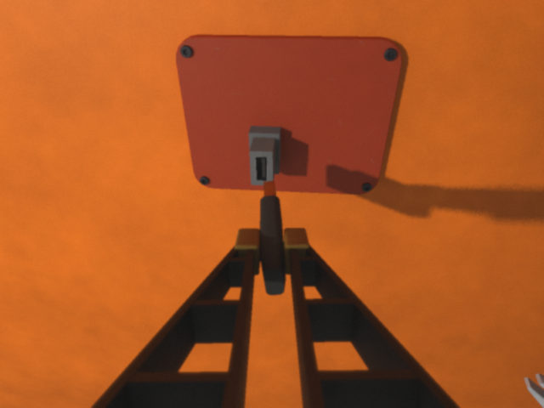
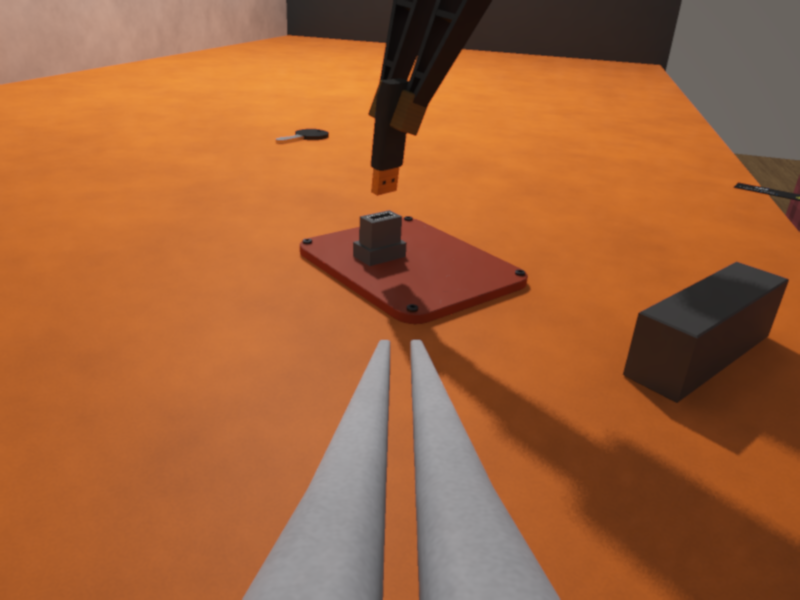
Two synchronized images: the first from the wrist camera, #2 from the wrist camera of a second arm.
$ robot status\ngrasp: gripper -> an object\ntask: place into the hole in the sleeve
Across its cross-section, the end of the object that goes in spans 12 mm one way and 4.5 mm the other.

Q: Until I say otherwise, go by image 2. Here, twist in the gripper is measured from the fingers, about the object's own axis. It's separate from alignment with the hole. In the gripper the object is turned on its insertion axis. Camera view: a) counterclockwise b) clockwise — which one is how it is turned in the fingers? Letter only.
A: a
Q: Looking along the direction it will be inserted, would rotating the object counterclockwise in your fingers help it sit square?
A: No
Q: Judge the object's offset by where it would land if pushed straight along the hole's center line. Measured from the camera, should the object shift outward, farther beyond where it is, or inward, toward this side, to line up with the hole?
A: Outward
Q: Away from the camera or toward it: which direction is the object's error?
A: Toward the camera.
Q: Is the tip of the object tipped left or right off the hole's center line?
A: Left
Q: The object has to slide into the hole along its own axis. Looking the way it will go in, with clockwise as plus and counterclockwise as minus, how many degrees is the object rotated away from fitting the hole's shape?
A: -6°
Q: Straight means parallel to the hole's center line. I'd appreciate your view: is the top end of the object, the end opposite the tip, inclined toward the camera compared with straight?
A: Yes
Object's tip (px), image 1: [270, 192]
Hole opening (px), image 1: [261, 169]
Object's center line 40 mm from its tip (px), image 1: [273, 263]
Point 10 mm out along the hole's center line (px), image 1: [258, 181]
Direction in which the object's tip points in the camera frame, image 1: [-0.02, -0.61, 0.79]
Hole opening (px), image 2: [381, 216]
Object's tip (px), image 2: [383, 191]
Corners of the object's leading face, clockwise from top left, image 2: [370, 192], [390, 187], [397, 191], [377, 196]
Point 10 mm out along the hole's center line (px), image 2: [381, 195]
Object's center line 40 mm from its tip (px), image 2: [393, 101]
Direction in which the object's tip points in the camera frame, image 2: [-0.11, 0.84, 0.53]
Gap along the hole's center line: 13.7 mm
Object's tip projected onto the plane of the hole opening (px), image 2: [382, 220]
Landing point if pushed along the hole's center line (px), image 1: [273, 174]
